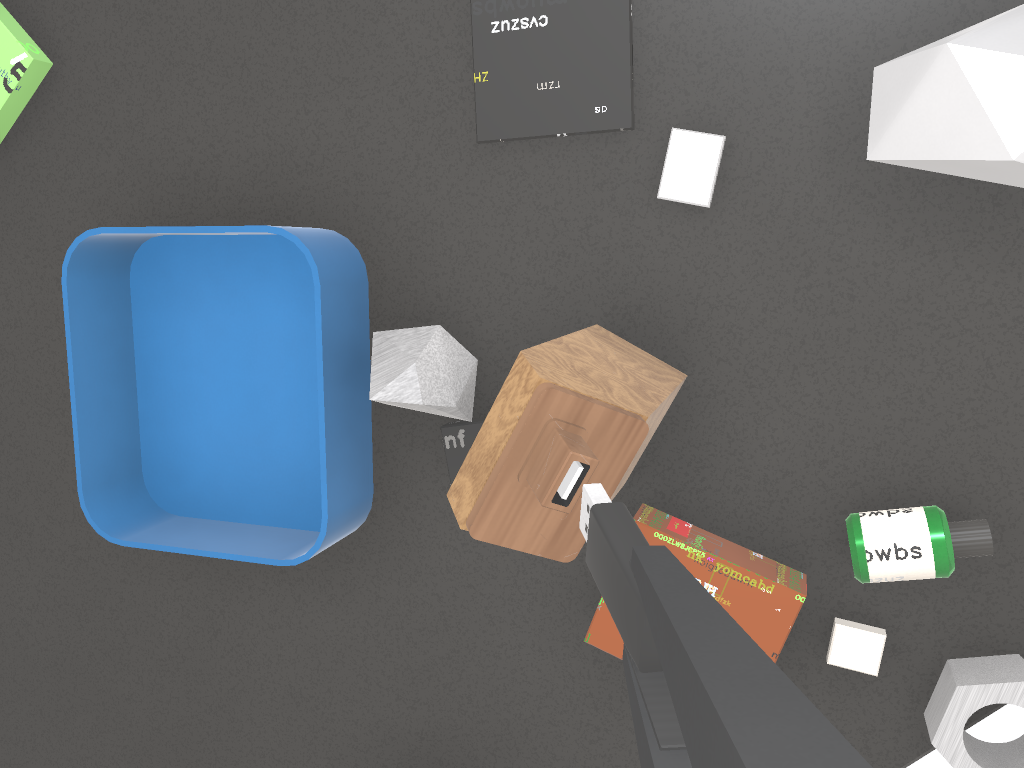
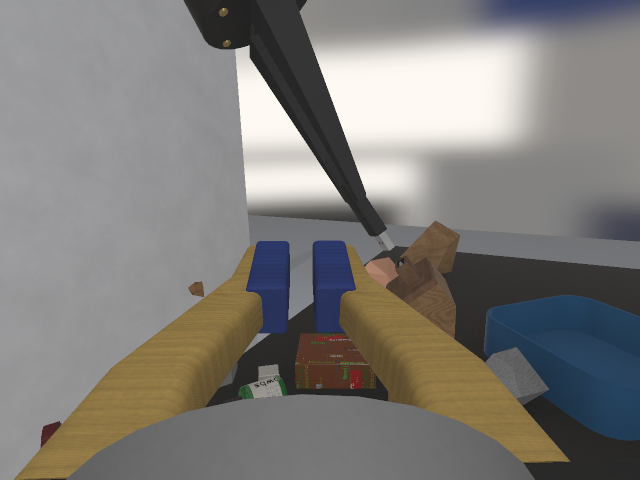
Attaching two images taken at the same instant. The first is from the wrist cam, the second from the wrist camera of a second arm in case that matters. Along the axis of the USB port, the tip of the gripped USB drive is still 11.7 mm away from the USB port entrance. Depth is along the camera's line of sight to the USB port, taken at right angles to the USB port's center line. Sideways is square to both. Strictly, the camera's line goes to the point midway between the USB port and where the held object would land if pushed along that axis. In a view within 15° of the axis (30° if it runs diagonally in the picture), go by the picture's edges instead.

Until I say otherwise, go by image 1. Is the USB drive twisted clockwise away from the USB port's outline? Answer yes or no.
No
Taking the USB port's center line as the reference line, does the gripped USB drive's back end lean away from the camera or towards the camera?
Towards
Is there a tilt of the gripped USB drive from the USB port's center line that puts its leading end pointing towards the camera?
No
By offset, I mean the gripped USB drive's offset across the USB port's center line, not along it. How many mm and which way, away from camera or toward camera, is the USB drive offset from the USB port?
0.8 mm toward the camera.
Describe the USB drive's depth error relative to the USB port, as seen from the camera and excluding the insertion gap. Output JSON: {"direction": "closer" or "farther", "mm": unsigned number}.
{"direction": "closer", "mm": 0.8}
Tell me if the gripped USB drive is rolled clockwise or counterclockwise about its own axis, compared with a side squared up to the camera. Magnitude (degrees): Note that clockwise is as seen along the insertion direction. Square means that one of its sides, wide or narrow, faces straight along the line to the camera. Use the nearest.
Clockwise, 29 degrees
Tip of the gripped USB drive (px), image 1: (589, 505)
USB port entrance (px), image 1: (570, 484)
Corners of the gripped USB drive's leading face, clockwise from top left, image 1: (582, 483), (601, 482), (596, 526), (578, 527)
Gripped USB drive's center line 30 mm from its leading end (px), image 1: (630, 580)
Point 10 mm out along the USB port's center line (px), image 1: (584, 505)
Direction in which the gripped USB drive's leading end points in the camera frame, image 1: [-0.20, -0.39, 0.90]
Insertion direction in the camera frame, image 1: [-0.28, -0.43, 0.86]
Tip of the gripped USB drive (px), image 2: (388, 248)
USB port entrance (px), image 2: (400, 262)
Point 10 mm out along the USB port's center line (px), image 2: (390, 250)
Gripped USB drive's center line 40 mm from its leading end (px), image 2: (353, 195)
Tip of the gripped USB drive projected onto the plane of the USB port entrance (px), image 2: (400, 263)
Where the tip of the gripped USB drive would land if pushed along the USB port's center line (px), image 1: (573, 479)
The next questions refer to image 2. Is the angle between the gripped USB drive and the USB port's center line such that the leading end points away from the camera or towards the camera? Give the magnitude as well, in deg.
Away, 1 degree
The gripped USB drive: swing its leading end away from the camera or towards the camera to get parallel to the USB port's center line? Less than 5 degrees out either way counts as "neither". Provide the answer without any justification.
neither
